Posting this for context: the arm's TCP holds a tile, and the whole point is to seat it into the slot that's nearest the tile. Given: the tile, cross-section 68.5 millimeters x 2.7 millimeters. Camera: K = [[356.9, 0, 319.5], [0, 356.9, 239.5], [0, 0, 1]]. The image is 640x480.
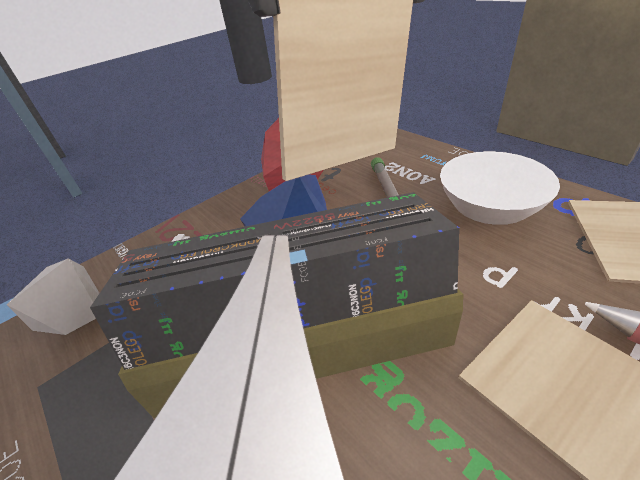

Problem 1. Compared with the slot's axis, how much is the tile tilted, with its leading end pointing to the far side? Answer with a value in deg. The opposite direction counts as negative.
5.9

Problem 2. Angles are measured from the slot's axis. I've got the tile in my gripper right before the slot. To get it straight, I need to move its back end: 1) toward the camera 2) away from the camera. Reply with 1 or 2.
2

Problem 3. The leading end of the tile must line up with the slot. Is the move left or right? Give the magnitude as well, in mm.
1 mm left

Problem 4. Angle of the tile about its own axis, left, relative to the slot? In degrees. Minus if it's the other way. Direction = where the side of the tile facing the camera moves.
-28.3

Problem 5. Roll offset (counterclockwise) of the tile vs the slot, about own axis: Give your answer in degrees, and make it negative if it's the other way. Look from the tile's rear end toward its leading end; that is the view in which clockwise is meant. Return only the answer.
28.3

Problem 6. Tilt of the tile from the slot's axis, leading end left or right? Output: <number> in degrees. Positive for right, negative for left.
-8.9
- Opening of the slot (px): x=349, y=218
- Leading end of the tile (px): x=344, y=162
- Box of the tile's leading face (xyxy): [282, 147, 394, 181]
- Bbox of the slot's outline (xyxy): [282, 204, 415, 233]
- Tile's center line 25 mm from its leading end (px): x=346, y=107
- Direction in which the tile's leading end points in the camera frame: [0.00, 0.84, 0.55]
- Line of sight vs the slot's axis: 65.9 degrees
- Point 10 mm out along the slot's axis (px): x=347, y=200
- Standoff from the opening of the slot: 28 mm
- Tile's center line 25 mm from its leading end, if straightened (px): x=337, y=107
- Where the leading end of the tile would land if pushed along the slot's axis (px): x=350, y=216
